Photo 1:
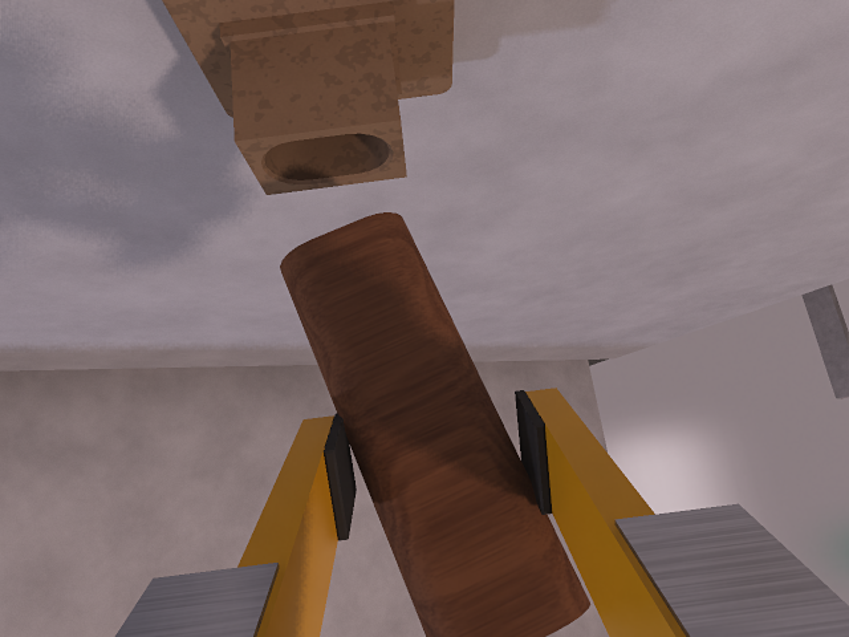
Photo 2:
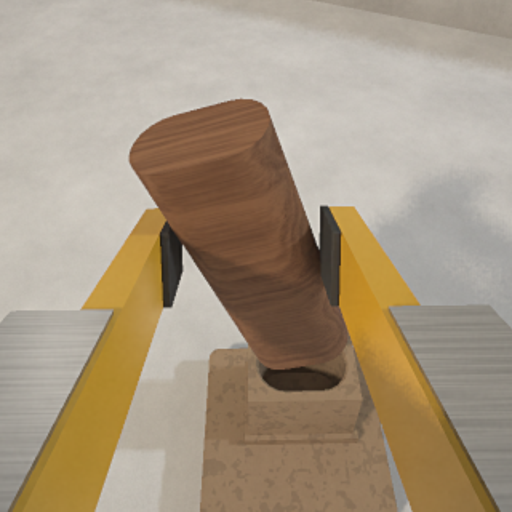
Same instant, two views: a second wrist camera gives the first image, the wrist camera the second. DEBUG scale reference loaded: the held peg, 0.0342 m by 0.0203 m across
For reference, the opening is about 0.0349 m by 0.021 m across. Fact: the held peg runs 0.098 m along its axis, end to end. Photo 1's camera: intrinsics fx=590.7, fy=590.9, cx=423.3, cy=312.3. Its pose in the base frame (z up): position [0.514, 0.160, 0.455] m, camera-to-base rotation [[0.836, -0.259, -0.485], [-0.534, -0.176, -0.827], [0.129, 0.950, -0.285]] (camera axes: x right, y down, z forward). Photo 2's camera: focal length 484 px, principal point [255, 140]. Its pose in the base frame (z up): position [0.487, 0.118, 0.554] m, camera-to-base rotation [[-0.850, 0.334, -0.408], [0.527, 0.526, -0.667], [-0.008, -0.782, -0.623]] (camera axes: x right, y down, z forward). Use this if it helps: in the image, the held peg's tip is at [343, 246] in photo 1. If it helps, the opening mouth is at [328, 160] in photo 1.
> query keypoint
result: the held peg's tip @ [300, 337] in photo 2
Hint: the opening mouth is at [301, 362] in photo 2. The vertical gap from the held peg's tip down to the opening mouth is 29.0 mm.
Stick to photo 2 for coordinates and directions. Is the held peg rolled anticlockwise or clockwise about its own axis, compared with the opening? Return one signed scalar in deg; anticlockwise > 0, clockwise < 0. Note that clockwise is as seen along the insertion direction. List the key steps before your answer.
Across its tip, its midline runs from [254, 345] to [347, 329]
Matched to the opening, that would run from [254, 345] to [347, 329]
So it's rolled about 0°
Answer: 0
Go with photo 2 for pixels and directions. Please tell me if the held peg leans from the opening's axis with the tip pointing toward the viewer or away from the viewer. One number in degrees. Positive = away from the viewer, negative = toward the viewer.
5
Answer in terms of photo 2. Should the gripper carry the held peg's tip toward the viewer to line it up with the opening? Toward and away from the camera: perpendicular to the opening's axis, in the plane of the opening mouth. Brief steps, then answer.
Photo 2: tip at [300, 337], opening at [301, 362]
Photo 1: tip at [343, 246], opening at [328, 160]
Let g be the gap along the axis, d the offset away from photo 2's camera, and s the offset to the right in photo 2
s ≈ -1.6 mm
In photo 2 it looks 7.9 mm out along the axis: 0.46 g + 0.89 d + 0.01 s = 7.9
In photo 1 it looks 21.6 mm out along the axis: 0.85 g + 0.53 d - 0.03 s = 21.6
Solving: g = 29.2 mm, d = -6.2 mm
Answer: No
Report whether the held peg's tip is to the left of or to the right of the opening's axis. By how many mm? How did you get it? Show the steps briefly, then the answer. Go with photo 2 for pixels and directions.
Tip at [300, 337], opening at [301, 362]
Gap along the axis ≈ 29.0 mm
Pushed straight in, it lands at [296, 376]
Its miss has a component of 4.0 px to the left
Scale that way ≈ 2.56 px/mm
Offset = 4.0 / 2.56 = 1.6 mm
Answer: 1.6 mm left
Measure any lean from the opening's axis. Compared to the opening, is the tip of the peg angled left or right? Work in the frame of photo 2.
Right.
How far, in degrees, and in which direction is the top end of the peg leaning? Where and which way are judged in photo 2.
16° to the left
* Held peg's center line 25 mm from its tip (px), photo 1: [381, 331]
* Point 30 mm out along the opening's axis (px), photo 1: [337, 259]
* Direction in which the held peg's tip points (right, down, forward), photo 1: [-0.41, -0.86, 0.30]
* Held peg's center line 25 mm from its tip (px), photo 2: [281, 300]
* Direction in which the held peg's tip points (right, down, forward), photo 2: [0.29, 0.72, 0.62]
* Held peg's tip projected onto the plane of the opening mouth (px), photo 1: [334, 148]
